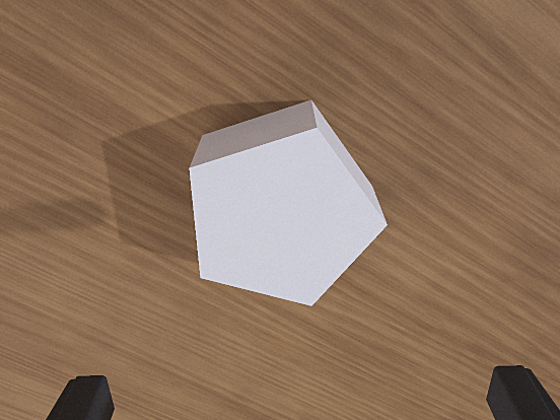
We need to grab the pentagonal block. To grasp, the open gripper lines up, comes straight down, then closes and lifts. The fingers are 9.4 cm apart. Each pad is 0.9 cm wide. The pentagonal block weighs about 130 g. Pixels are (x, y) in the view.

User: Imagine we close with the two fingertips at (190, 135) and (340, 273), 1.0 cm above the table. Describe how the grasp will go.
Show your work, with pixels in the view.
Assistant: Way in: clear.
The fingers overlap it by 2.6 cm from their tips.
Width at the pads: 7.7 cm
Once gripped, the pads press on it about 5° from head-on.
Weight: about 130 g
Center of mass: (281, 204), 1.0 cm horizontally from the middle of where it's gripped
The pads can hold that.
Answer: It's held firmly, and lifts cleanly.
